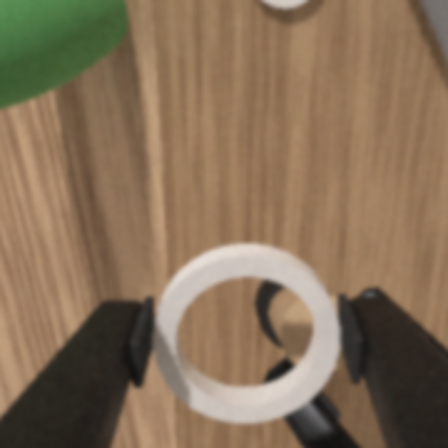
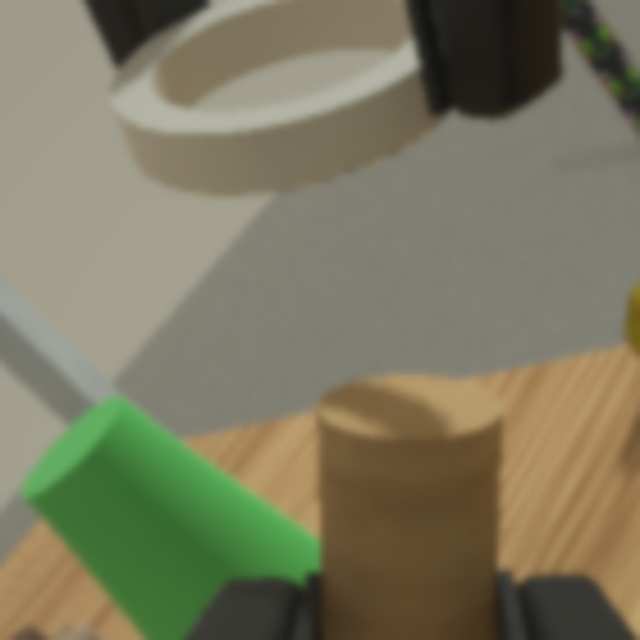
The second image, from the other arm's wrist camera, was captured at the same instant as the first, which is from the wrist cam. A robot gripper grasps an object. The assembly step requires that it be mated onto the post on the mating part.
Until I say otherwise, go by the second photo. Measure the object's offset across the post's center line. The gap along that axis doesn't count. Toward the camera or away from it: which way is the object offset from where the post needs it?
Away
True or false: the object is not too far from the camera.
False
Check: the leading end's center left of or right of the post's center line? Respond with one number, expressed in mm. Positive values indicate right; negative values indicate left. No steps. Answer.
-8.8
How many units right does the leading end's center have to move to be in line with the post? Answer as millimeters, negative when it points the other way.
+8.8
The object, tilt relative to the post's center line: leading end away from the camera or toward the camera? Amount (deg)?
Away, 16.9°
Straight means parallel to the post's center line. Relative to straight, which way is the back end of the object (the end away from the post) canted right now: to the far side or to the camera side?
Camera side
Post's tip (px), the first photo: (320, 333)
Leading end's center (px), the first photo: (246, 327)
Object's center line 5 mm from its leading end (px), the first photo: (247, 341)
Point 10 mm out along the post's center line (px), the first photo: (326, 338)
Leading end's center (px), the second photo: (300, 108)
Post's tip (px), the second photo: (409, 405)
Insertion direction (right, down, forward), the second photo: [-0.01, 0.92, 0.40]
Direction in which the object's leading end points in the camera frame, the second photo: [0.19, 0.74, 0.64]
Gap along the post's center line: 22.4 mm
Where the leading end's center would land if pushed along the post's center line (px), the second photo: (308, 361)
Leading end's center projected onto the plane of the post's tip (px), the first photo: (245, 318)
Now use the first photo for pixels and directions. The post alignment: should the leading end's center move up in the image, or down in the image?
Down
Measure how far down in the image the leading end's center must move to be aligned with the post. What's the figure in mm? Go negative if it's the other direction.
+3.0
